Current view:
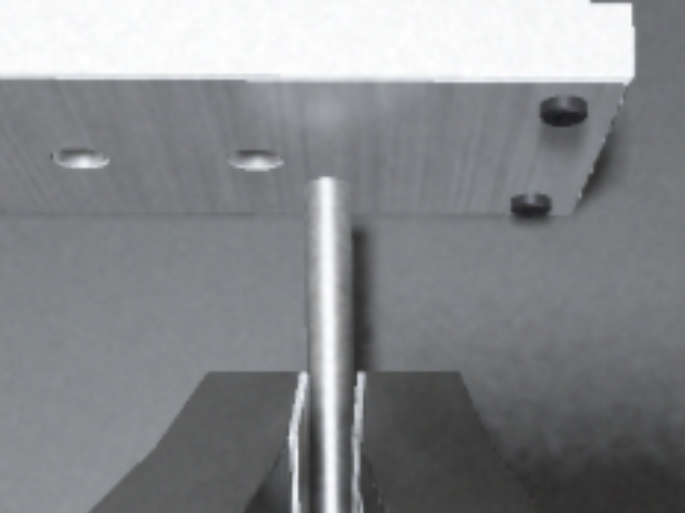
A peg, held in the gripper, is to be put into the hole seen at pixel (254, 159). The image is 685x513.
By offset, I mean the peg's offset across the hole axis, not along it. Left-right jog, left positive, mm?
7.3 mm
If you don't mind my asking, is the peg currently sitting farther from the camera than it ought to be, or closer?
closer
